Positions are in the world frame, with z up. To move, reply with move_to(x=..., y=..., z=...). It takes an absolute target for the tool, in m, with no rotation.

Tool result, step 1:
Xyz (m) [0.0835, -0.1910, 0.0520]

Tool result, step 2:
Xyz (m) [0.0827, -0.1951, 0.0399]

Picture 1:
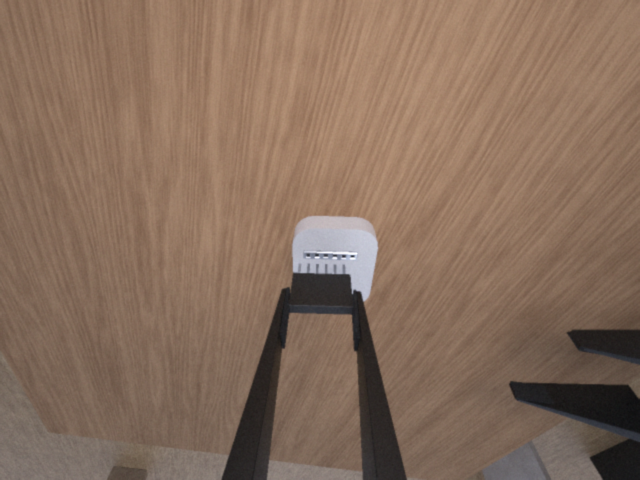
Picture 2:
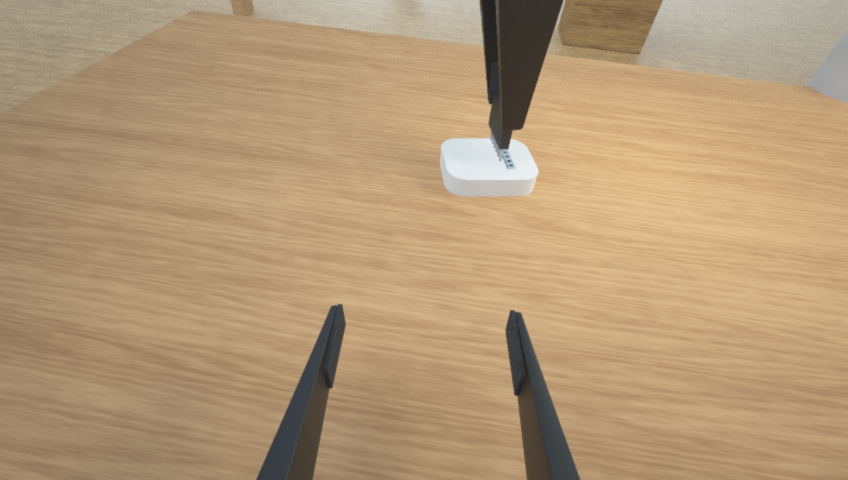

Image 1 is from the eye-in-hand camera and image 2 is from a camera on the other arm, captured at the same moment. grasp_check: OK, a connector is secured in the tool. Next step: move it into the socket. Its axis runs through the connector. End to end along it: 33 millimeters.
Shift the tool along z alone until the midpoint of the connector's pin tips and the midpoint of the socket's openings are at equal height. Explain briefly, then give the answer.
Now at [0.0827, -0.1951, 0.0399]
Move by [0.0000, 0.0000, -0.0002]
x: 0.0827 + 0.0000 = 0.0827
y: -0.1951 + 0.0000 = -0.1951
z: 0.0399 - 0.0002 = 0.0397
Final answer: move_to(x=0.0827, y=-0.1951, z=0.0397)
